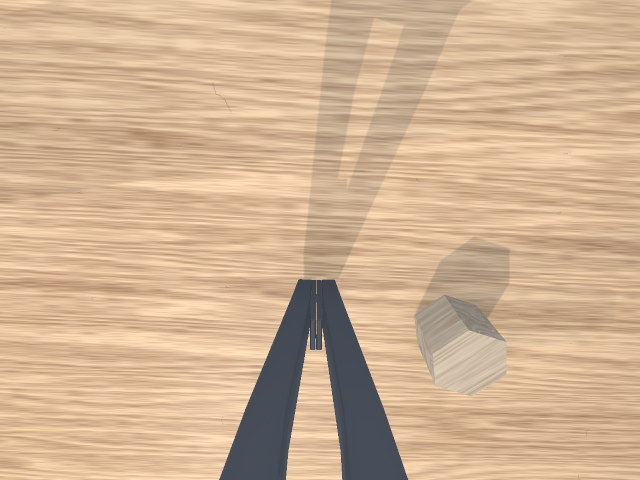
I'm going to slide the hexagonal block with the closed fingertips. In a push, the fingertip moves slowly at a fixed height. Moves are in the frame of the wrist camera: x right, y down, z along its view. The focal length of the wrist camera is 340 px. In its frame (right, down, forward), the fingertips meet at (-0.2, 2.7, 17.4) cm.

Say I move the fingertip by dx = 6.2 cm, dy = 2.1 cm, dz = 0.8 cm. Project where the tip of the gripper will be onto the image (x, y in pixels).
(432, 329)

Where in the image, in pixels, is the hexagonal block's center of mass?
(457, 343)

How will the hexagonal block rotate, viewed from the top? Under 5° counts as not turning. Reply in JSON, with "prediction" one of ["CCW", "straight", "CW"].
{"prediction": "straight"}

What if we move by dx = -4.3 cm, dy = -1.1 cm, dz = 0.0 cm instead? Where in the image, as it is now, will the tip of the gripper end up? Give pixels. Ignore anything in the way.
(231, 270)

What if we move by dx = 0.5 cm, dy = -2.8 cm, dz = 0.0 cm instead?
(327, 237)
